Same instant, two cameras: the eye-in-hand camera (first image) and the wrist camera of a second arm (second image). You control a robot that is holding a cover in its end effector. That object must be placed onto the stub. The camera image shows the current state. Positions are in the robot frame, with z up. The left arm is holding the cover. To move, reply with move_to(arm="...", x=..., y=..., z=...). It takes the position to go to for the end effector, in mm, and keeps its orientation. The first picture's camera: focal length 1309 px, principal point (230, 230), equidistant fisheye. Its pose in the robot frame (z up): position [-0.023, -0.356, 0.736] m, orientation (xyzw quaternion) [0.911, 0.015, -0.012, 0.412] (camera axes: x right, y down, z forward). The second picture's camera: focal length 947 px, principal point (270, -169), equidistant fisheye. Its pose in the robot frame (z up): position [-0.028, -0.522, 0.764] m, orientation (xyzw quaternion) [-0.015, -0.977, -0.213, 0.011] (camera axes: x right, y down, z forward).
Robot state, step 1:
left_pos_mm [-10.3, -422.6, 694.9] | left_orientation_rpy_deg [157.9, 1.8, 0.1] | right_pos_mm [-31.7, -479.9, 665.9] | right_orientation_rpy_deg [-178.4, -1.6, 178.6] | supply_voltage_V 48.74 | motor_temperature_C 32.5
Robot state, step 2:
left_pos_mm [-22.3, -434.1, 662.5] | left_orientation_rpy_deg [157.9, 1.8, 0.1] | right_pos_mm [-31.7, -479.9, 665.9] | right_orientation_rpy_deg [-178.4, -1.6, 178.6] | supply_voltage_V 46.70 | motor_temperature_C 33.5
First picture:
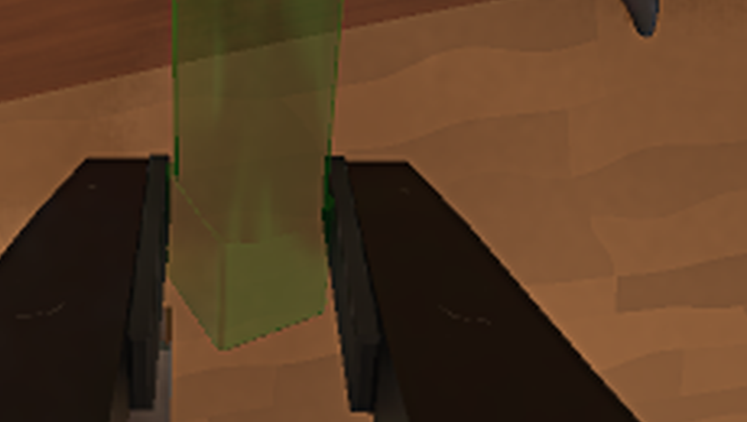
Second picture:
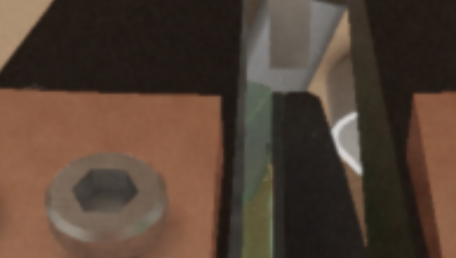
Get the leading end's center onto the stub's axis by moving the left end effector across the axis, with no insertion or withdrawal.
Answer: move_to(arm="left", x=-30.9, y=-434.1, z=660.9)

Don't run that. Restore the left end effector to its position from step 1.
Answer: move_to(arm="left", x=-10.3, y=-422.6, z=694.9)

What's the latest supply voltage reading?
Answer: 46.70 V

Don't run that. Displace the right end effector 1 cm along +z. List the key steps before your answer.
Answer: Now at [-31.7, -479.9, 665.9]
Move by [0.0, 0.0, 10.0]
x: -31.7 + 0.0 = -31.7
y: -479.9 + 0.0 = -479.9
z: 665.9 + 10.0 = 675.9
Final answer: move_to(arm="right", x=-31.7, y=-479.9, z=675.9)
